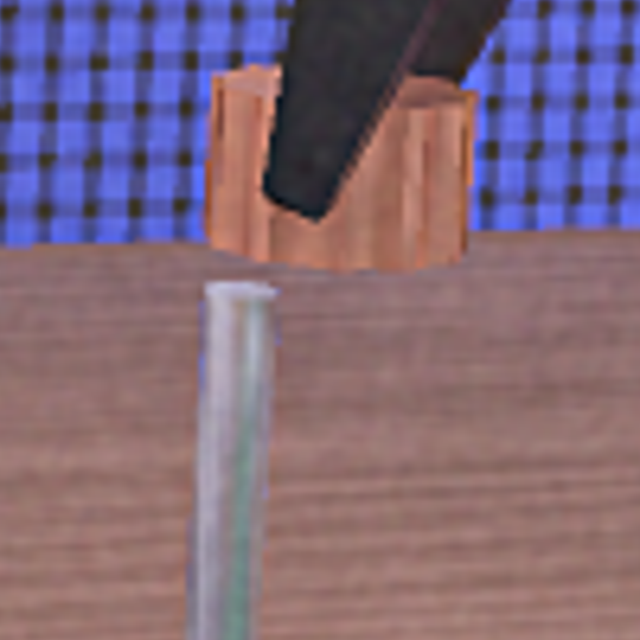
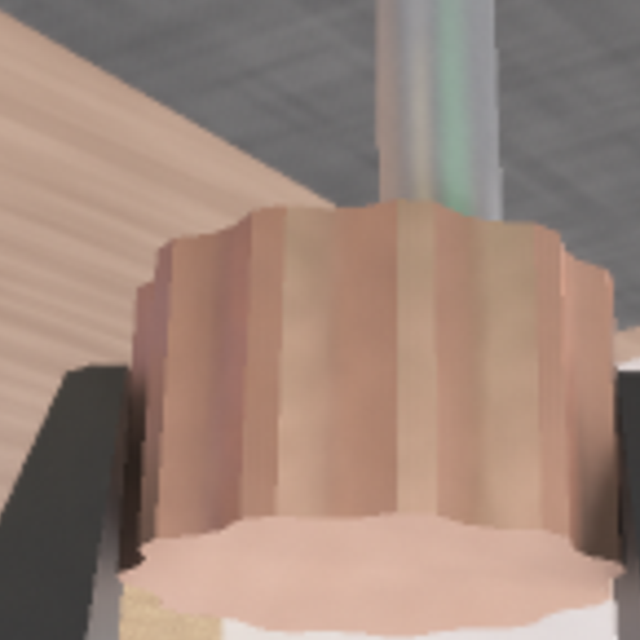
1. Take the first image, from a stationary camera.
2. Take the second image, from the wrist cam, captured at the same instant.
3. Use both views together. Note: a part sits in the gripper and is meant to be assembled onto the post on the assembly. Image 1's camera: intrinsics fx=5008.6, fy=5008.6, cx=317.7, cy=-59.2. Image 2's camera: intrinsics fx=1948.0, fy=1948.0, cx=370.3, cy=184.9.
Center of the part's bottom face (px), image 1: [334, 245]
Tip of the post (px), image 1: [242, 290]
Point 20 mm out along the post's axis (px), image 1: [254, 96]
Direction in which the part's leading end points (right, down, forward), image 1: [-0.07, 0.99, 0.13]
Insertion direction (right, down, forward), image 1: [-0.06, 0.99, 0.14]
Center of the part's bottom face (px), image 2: [375, 298]
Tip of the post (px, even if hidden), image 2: [441, 274]
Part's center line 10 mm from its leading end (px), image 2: [373, 467]
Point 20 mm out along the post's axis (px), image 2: [448, 594]
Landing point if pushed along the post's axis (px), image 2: [374, 220]
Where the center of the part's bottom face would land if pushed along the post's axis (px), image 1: [331, 292]
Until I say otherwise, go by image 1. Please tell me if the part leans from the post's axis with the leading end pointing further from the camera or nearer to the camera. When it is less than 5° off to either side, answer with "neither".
neither
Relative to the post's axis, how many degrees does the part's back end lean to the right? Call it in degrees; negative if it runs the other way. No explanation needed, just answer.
0
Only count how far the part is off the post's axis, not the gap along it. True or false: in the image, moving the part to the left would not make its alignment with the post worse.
True
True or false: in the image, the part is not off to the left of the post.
True
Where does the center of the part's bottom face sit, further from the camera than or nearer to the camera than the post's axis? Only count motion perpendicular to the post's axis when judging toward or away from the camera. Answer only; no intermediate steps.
Further
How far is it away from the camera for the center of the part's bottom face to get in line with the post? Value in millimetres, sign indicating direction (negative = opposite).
-2
